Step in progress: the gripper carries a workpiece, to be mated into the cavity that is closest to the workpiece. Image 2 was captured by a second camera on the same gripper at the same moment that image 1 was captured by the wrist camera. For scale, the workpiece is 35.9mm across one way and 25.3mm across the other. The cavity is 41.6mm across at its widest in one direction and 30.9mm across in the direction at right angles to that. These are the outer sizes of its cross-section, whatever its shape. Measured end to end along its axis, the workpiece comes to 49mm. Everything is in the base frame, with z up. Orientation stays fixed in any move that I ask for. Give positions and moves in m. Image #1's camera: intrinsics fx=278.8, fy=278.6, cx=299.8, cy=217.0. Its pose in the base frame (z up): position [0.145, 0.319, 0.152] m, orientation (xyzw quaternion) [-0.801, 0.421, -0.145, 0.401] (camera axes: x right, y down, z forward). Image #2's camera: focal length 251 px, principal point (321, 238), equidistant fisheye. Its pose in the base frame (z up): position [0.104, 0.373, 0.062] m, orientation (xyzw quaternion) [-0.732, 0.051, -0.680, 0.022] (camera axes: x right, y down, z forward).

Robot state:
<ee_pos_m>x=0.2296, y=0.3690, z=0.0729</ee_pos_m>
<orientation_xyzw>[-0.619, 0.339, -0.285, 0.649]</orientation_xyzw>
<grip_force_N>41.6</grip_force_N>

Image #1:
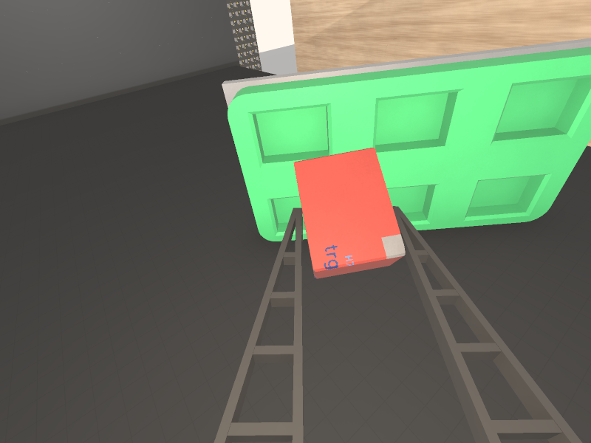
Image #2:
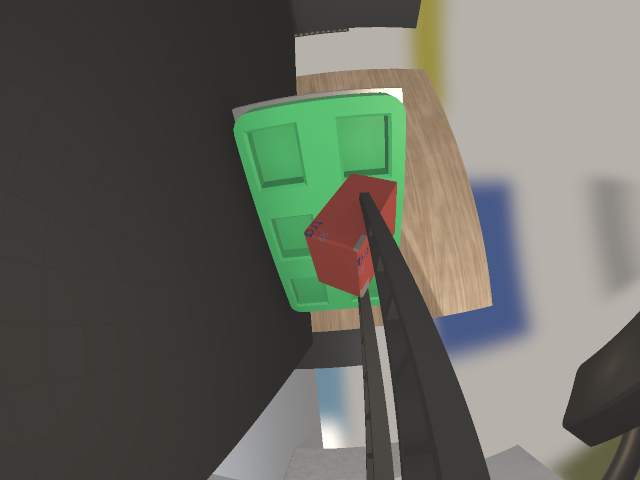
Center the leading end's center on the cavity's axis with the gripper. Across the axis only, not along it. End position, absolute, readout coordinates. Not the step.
x=0.2176, y=0.3846, z=0.0741

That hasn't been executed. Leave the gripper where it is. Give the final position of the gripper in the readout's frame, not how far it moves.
x=0.2296, y=0.3690, z=0.0729
